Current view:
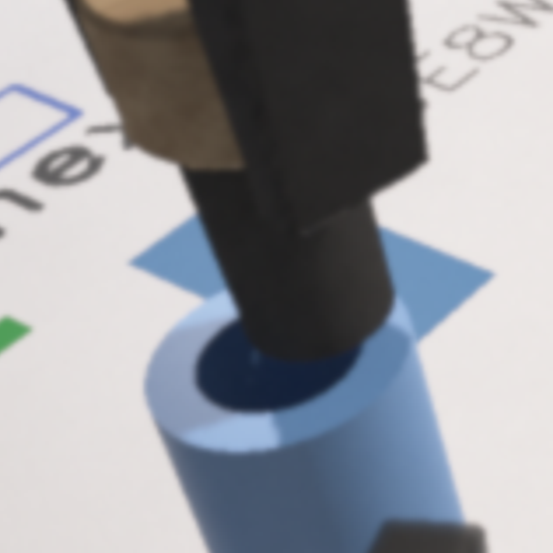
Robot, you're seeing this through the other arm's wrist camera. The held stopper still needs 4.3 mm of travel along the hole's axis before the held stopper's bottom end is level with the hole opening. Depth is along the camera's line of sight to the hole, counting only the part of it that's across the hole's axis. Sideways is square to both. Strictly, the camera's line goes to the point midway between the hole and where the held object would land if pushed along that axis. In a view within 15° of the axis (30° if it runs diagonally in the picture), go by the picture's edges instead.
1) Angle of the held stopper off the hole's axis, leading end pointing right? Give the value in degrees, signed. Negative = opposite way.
0
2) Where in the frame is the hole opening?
(279, 354)
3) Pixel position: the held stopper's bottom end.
(320, 310)
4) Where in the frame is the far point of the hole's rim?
(264, 305)
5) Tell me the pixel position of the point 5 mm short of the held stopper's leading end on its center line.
(309, 277)
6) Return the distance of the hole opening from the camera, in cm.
21.8 cm
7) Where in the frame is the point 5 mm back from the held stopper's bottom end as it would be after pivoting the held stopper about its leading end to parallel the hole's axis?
(310, 277)
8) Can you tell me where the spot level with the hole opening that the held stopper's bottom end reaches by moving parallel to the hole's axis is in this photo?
(329, 338)
